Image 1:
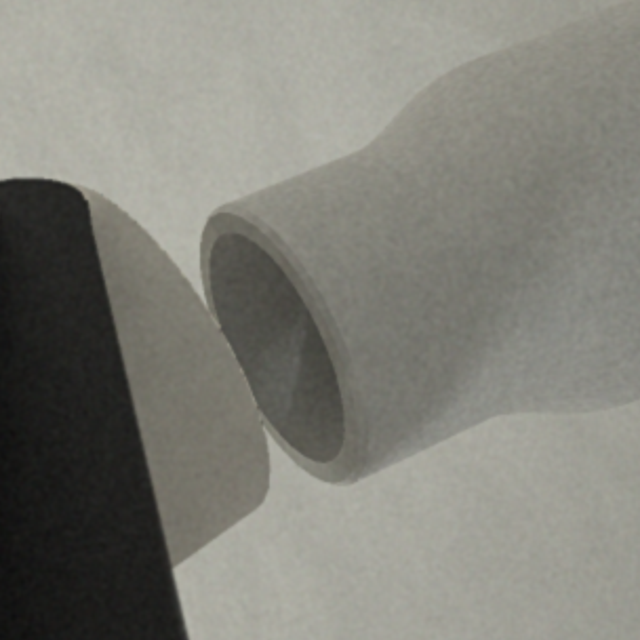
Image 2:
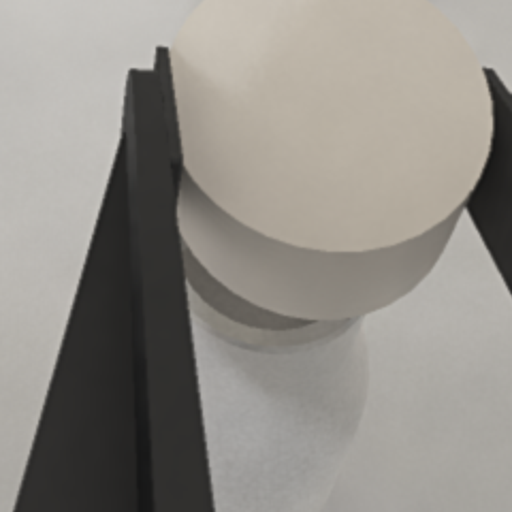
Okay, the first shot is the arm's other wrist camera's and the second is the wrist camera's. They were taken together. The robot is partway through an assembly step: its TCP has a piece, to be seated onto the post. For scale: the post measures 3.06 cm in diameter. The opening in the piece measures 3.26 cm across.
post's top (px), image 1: (271, 347)
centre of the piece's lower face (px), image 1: (145, 347)
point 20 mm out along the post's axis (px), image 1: (94, 424)
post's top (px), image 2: (265, 240)
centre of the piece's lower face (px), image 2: (308, 173)
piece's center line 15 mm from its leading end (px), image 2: (319, 118)
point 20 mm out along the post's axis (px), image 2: (284, 153)
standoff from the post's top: 12.3 mm
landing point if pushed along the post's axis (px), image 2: (295, 225)
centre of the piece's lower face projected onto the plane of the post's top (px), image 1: (252, 301)
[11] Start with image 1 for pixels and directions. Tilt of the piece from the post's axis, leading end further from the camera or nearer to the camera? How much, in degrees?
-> further, 5 degrees
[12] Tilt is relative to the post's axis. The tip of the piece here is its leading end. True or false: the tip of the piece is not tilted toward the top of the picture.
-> False
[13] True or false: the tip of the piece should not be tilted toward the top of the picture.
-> True
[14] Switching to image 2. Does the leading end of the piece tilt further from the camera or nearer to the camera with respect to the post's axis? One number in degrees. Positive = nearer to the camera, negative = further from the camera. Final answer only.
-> -10
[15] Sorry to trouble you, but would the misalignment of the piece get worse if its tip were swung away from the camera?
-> Yes
